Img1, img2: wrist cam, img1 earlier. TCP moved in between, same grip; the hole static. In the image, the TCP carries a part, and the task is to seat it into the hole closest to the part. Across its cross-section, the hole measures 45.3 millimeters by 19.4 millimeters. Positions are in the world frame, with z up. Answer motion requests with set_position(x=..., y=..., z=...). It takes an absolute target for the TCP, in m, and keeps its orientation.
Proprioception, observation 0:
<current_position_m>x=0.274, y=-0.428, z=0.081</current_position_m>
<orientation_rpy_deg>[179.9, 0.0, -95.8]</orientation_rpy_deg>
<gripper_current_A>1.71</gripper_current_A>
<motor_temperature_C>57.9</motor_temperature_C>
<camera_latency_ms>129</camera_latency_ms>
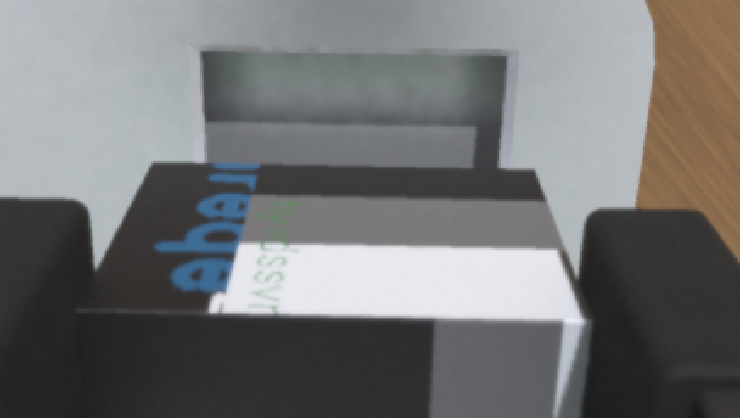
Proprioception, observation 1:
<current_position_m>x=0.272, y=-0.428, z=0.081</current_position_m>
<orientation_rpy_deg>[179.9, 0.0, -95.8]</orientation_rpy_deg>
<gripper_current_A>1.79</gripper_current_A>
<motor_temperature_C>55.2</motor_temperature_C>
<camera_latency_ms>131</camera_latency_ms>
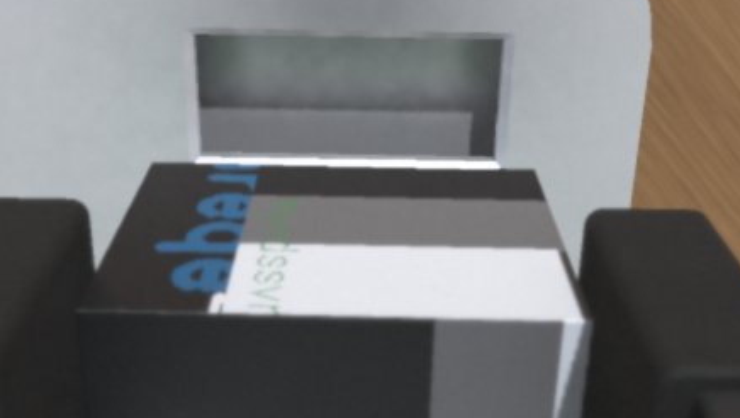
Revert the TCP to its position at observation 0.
set_position(x=0.274, y=-0.428, z=0.081)
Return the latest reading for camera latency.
131 ms
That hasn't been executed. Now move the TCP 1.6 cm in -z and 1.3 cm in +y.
set_position(x=0.272, y=-0.415, z=0.065)
